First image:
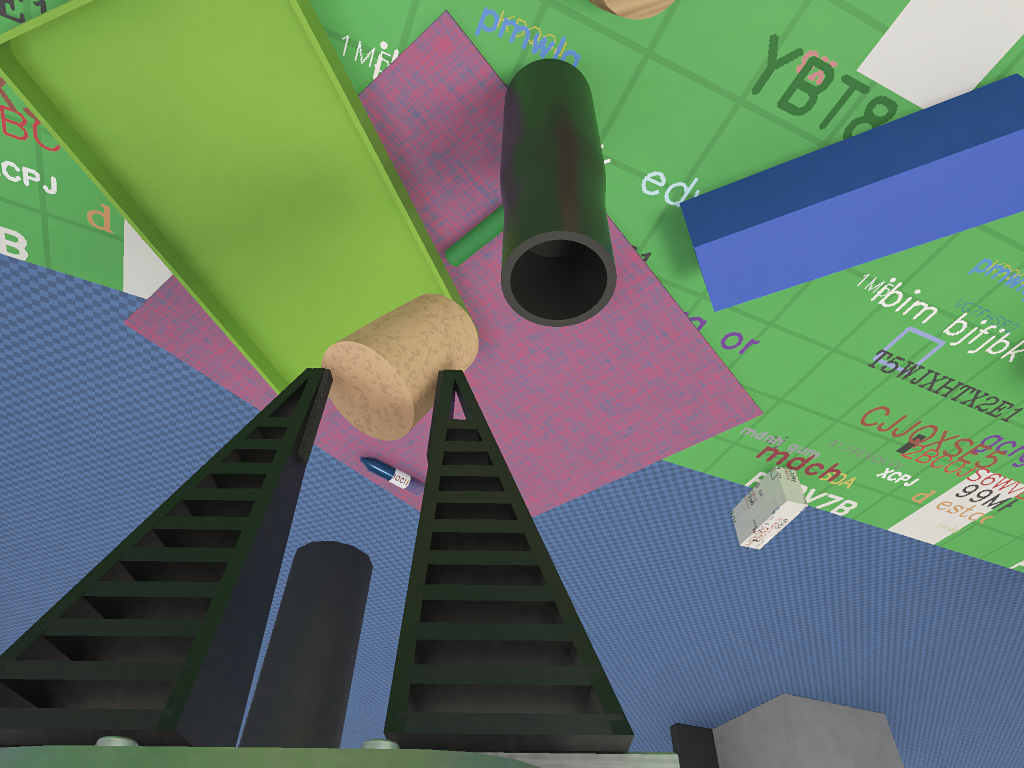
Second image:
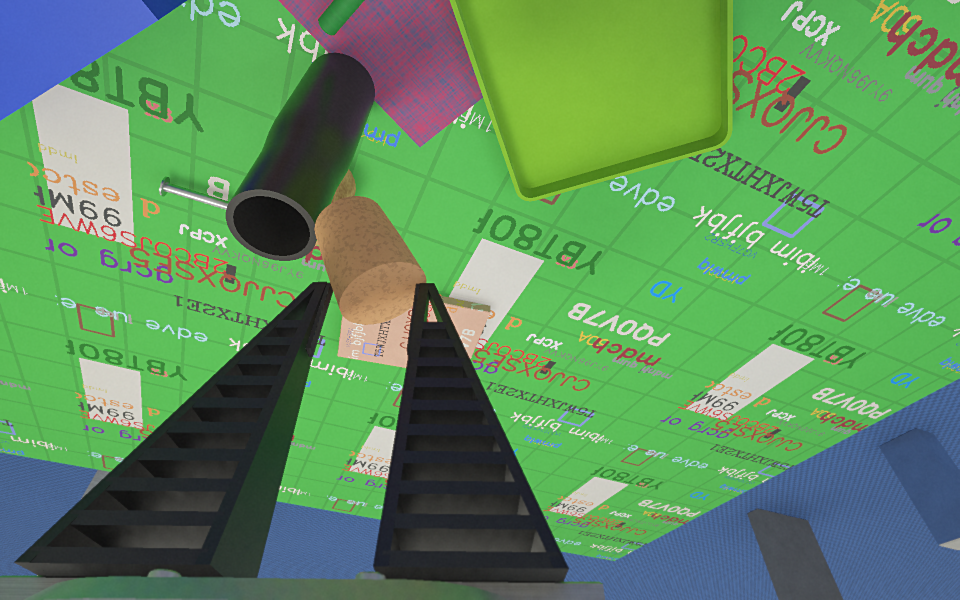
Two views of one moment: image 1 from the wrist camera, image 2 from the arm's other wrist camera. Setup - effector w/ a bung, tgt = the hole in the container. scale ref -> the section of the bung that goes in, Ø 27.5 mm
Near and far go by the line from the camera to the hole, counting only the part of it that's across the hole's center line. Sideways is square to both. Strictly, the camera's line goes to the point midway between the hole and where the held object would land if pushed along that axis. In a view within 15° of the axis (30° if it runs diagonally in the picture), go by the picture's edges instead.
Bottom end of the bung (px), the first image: [442, 332]
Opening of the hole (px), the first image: [558, 281]
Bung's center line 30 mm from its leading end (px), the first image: [377, 383]
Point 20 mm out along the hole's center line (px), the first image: [561, 325]
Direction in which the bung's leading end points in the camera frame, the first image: [0.46, -0.51, 0.73]
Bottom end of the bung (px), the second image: [349, 224]
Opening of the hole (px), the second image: [272, 227]
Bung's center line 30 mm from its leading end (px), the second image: [379, 284]
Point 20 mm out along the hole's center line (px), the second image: [255, 261]
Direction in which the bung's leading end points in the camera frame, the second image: [-0.45, -0.73, 0.51]
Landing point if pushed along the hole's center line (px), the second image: [355, 205]
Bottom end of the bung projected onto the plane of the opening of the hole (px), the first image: [445, 308]

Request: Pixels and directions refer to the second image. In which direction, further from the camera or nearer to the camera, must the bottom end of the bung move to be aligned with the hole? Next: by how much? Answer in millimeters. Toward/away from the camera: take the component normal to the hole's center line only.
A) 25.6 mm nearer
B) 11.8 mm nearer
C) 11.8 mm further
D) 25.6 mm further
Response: D

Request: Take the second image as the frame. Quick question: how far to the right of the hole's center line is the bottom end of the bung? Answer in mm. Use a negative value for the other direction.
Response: 24.4

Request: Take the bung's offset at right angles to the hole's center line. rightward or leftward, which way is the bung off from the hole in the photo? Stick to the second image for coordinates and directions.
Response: rightward

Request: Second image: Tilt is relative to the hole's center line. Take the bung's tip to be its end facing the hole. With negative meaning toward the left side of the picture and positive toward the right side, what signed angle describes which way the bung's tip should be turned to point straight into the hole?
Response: +28°

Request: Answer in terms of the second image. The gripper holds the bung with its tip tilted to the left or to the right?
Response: The tip is tilted to the left.
